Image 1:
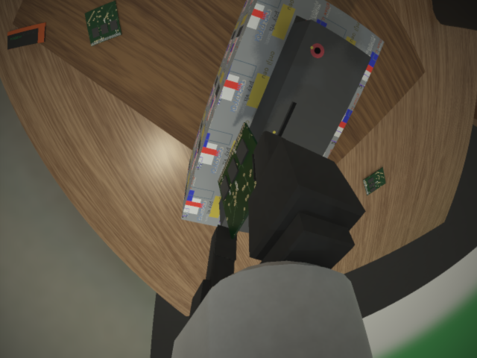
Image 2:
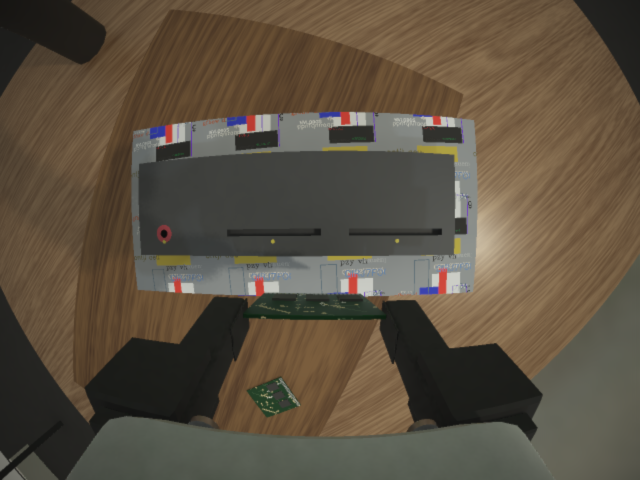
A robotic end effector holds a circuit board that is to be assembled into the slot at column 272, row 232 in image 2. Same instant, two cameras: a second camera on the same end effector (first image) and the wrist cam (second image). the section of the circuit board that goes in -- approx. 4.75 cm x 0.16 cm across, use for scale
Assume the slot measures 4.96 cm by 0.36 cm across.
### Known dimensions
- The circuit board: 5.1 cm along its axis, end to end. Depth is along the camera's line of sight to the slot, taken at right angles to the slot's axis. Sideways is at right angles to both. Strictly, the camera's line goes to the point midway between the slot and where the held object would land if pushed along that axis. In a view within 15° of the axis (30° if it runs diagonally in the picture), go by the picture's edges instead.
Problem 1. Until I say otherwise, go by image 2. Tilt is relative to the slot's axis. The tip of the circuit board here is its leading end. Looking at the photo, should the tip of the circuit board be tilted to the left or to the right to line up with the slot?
To the right.
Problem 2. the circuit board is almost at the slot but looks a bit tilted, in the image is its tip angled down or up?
its tip is angled down.
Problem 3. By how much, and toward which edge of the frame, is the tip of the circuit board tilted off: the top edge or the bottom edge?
8° toward the bottom edge
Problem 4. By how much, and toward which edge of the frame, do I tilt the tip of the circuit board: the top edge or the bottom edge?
8° toward the top edge
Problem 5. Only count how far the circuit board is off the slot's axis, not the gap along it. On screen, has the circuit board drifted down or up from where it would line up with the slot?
Down
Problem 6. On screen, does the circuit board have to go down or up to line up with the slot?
Up
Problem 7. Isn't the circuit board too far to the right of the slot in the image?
Yes
